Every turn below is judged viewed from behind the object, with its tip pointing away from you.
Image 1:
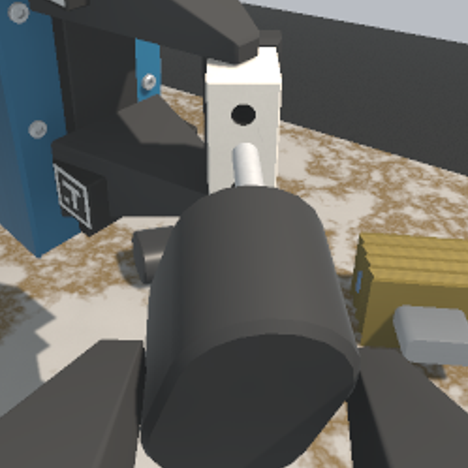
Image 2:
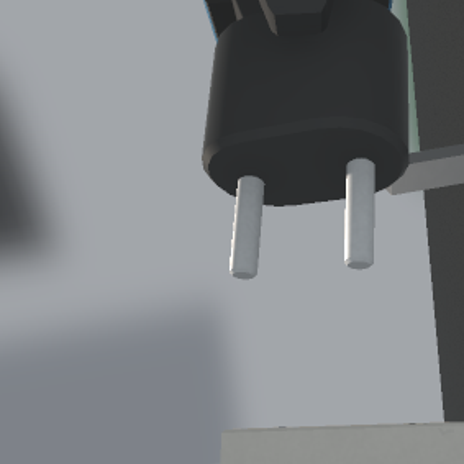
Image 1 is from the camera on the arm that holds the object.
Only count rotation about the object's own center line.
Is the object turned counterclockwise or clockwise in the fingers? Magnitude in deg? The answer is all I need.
19° clockwise

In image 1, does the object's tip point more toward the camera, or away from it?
Away
